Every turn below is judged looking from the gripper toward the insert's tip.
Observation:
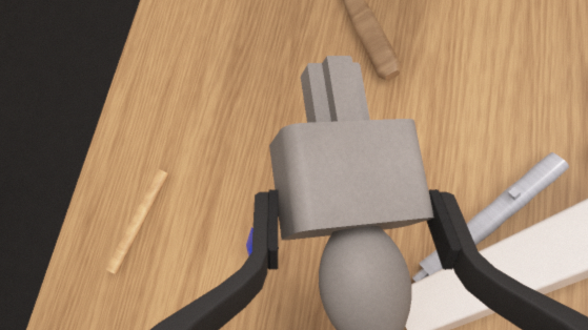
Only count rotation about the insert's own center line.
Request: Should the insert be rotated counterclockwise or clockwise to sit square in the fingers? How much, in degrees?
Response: 13° counterclockwise
